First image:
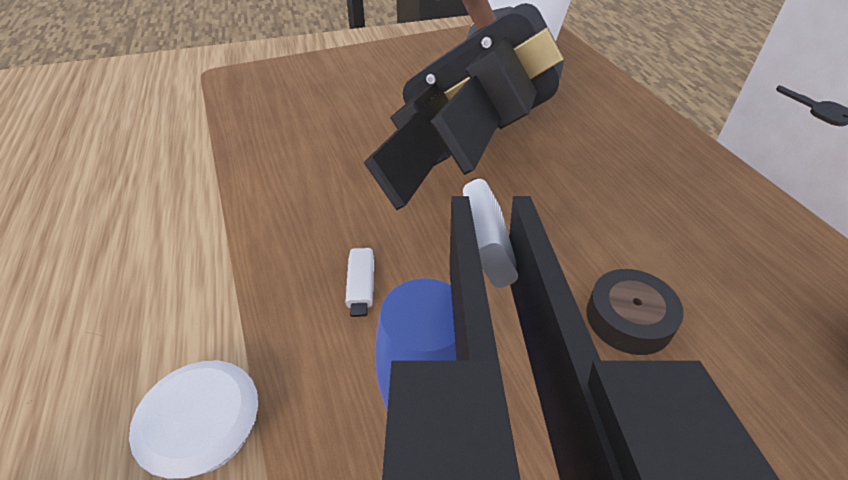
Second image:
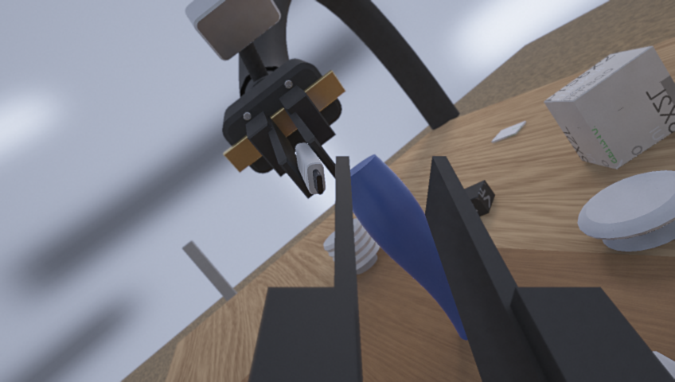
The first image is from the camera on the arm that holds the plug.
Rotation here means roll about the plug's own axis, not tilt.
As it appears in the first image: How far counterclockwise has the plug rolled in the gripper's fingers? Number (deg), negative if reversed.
30
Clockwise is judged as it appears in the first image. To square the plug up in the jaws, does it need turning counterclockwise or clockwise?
Clockwise
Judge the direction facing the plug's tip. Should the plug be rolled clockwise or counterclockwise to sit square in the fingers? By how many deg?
30 degrees counterclockwise
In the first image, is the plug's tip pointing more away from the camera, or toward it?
Away
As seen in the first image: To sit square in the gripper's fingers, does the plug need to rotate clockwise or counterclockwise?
Clockwise
